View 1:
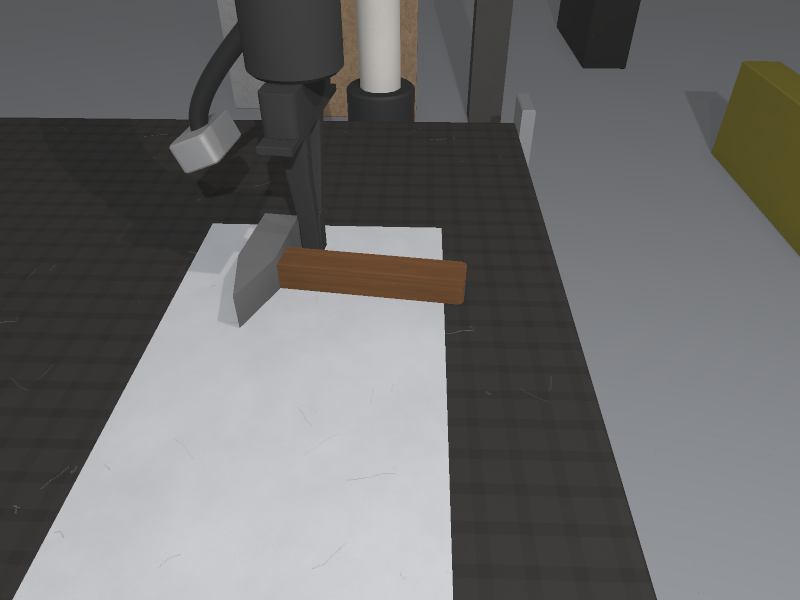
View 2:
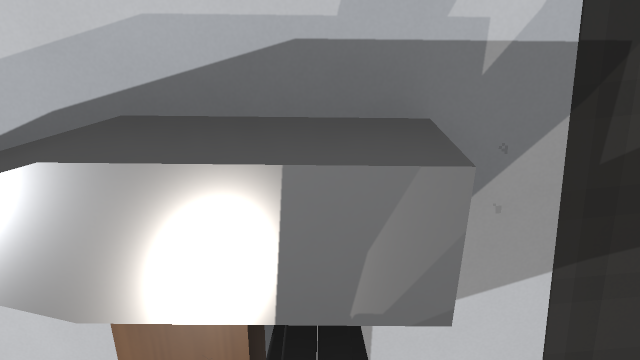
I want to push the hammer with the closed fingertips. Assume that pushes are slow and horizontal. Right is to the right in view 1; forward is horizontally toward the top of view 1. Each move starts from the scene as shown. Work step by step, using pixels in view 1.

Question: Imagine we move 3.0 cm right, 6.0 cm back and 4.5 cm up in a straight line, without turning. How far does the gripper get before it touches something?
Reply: Path of the gripper's tip: [314, 248] to [341, 241]
Height above the table: 1.4 cm to 5.9 cm
After 0.6 cm, a finger hits the hammer at [305, 248].
Answer: About 0.6 cm

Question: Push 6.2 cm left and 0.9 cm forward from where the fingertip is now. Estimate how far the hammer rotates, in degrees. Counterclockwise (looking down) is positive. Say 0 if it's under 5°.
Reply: Center of mass: [274, 260]
Path: [314, 248] to [242, 242]
Looking along the push, its line passes 2.3 cm right of the center of mass.
Pushing on the right turns it counterclockwise.
Answer: 45

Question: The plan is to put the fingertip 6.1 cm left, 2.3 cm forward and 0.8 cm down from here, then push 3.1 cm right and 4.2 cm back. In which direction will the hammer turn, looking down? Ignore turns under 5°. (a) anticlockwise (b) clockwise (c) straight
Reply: Center of mass: [274, 260]
Path: [248, 241] to [276, 269]
The line of the push goes through the center of mass.
The fingertip meets that side 45° from head-on, so it slides along it, and the force ends up left of the center of mass.
That turns it clockwise.
Answer: b
